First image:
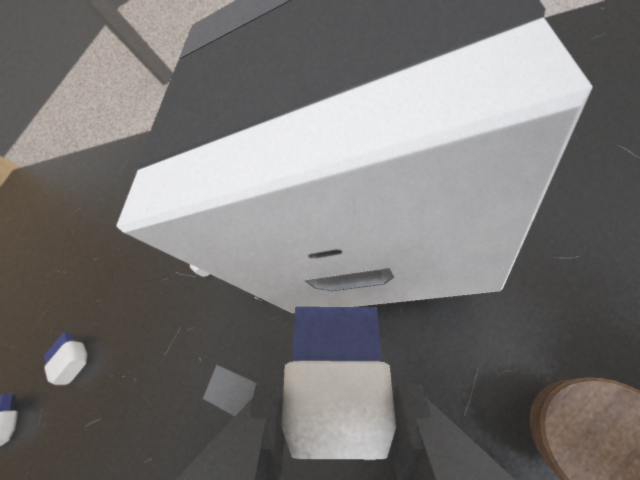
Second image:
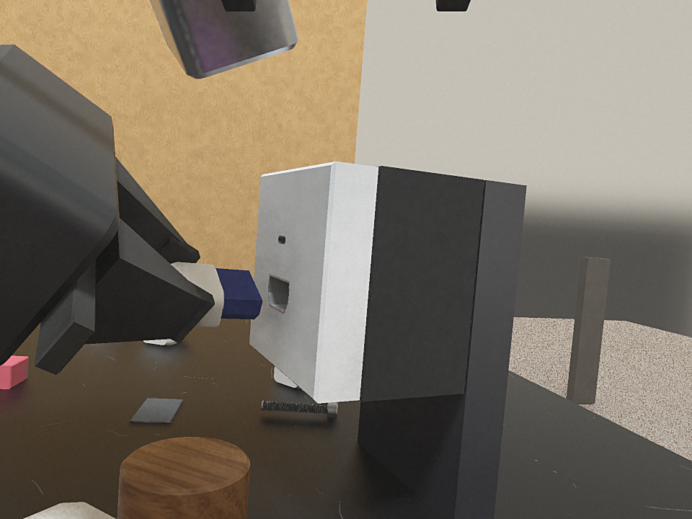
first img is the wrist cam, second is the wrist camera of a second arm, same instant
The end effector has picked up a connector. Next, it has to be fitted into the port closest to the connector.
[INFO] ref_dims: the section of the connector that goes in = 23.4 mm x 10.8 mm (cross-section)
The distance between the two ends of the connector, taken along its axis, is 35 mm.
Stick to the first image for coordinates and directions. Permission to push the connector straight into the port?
No. Tilt the connector's rear end 2.2° farther from the camera, pivoting on its leading end. Turn it 22.8° counterclockwise, as seen from its rear end. Move the connector 5.2 mm right and 4.1 mm closer to the camera. Then slide it straight in.
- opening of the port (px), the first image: [351, 281]
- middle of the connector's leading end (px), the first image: [335, 311]
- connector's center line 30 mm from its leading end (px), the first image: [337, 430]
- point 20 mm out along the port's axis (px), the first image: [354, 351]
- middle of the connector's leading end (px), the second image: [253, 296]
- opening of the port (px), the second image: [277, 293]
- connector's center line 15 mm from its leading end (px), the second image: [215, 294]
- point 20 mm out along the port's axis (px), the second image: [227, 292]
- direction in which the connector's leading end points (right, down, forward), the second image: [0.89, 0.08, 0.45]
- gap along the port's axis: 8.1 mm
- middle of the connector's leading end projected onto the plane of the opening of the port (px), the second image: [272, 296]
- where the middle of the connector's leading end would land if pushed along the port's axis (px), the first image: [334, 286]
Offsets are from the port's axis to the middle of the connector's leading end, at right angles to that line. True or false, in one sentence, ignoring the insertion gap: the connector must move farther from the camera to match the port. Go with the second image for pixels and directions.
False, it must not move farther from the camera.
